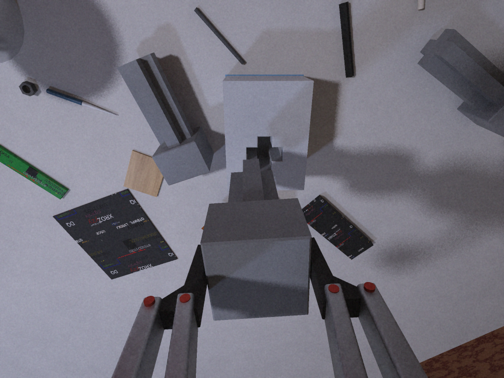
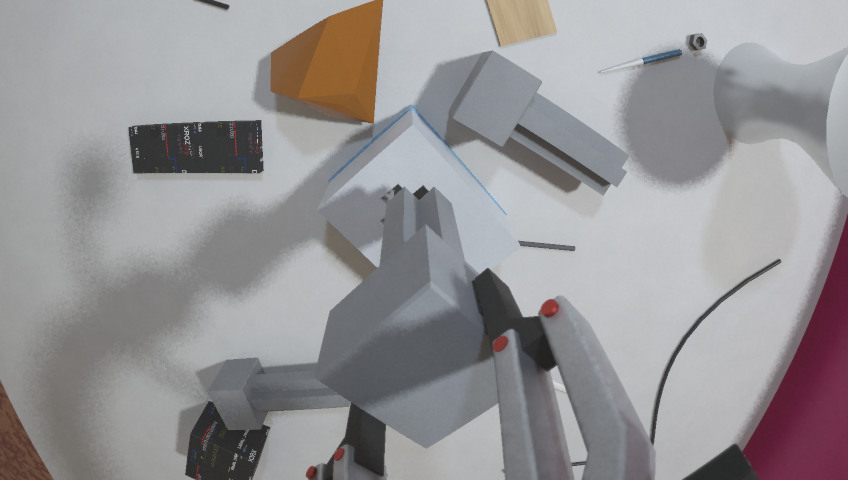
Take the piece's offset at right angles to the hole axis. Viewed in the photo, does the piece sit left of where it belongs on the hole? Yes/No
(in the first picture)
Yes
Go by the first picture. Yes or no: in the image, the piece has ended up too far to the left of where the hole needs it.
Yes
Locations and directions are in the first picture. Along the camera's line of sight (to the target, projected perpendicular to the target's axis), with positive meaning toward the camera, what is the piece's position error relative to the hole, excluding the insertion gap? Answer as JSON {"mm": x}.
{"mm": -5.7}
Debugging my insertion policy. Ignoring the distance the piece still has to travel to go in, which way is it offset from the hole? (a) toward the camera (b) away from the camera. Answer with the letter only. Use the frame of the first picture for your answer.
b
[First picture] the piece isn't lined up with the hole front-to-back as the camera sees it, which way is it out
back, away from the camera
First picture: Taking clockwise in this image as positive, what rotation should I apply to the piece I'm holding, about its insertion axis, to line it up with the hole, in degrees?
+3°
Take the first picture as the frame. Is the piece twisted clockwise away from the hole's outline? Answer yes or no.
No
